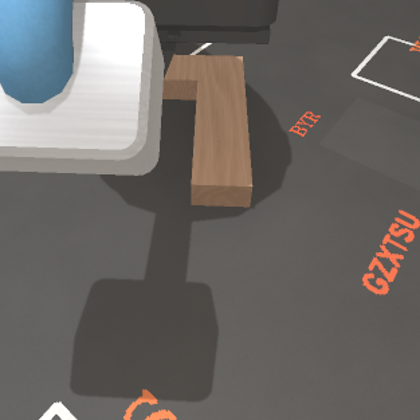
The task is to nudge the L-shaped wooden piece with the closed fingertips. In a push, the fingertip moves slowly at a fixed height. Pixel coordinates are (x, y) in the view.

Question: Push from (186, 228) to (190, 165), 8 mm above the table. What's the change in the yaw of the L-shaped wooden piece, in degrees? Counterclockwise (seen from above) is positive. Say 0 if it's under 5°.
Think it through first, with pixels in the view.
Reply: In the view, it goes mostly up.
The center of mass is at (195, 103).
The push's line passes through the center of mass.
Pushing up, through the center of mass, slides it with almost no turn.
Answer: 0
